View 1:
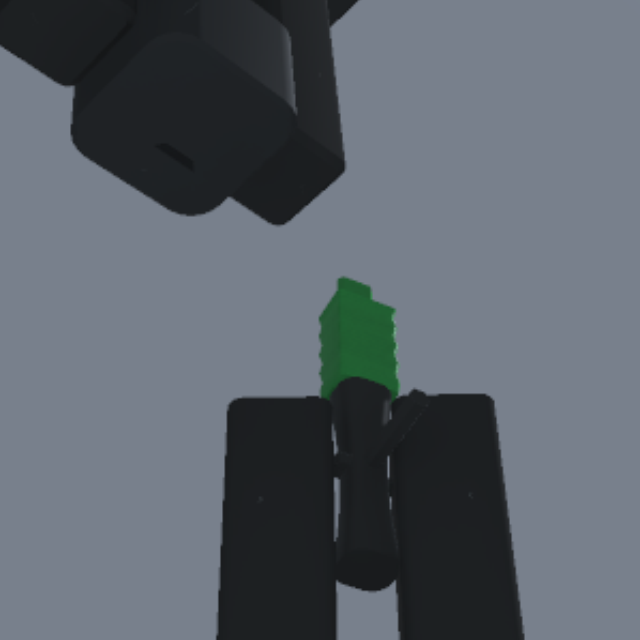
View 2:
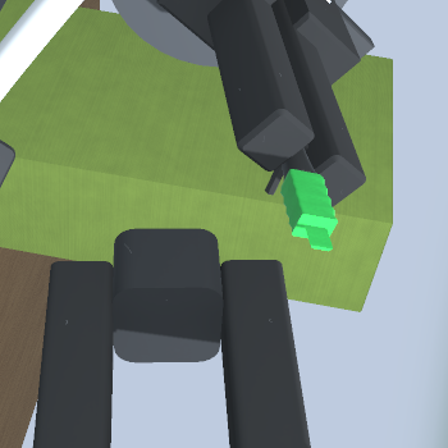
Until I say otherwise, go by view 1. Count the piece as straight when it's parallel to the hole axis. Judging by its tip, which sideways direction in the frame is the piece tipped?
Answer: Right

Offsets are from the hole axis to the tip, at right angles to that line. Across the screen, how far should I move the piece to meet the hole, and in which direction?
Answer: 20.0 mm to the left

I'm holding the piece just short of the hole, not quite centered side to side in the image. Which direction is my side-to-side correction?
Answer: Leftward.

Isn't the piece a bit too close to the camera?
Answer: No

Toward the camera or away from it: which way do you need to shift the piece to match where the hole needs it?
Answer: Toward

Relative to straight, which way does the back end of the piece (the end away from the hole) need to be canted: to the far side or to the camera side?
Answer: Far side

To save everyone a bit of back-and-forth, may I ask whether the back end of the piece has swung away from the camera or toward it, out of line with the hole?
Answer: Toward

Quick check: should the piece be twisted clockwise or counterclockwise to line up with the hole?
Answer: clockwise

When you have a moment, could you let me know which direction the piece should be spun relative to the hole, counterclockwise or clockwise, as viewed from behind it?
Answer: Clockwise
